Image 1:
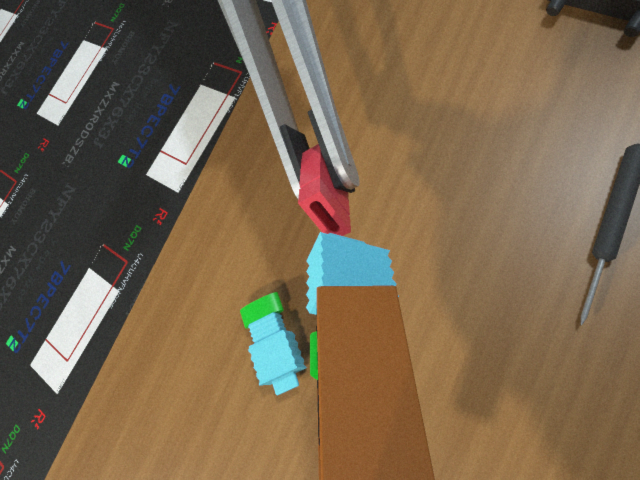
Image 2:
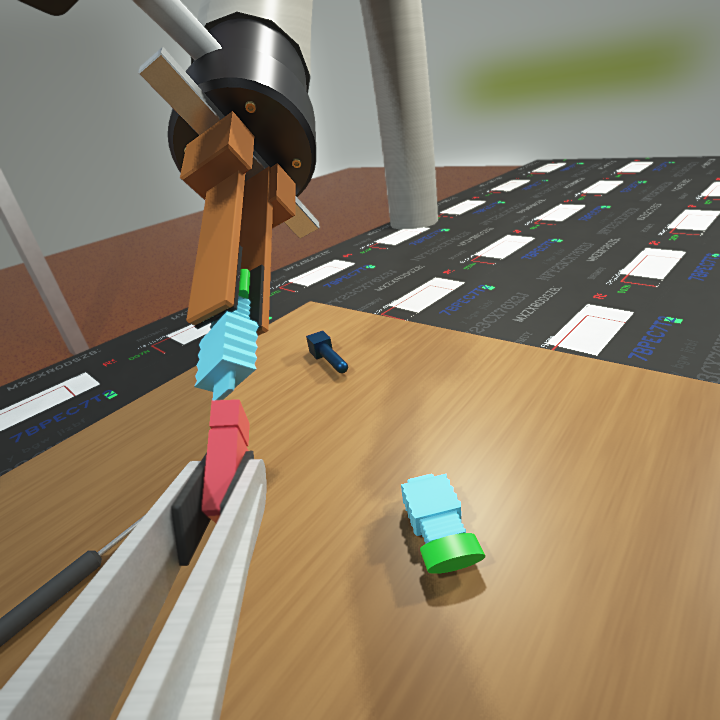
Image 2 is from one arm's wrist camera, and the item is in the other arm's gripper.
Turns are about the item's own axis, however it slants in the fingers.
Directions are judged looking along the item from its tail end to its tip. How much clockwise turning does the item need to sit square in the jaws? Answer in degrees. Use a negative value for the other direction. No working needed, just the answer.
-19
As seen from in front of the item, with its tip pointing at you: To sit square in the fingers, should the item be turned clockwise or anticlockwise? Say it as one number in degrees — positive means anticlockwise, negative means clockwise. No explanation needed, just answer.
-19
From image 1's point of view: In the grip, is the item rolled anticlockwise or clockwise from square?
clockwise
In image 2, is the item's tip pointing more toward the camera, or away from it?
toward
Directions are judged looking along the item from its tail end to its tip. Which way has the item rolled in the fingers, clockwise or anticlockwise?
clockwise
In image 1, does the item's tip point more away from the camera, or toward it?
away
